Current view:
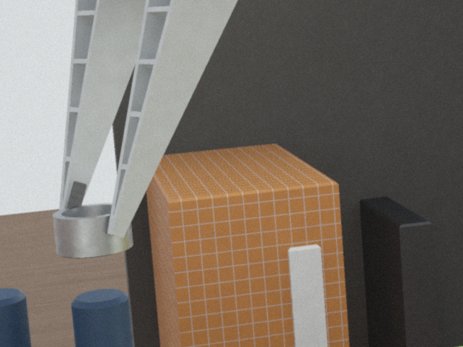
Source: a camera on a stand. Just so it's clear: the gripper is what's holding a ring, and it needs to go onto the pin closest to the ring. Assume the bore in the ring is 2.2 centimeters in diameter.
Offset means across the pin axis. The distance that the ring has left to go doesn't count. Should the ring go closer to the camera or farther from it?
Farther

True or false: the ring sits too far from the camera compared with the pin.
False

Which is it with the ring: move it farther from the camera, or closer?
Move it farther from the camera, 2 mm.
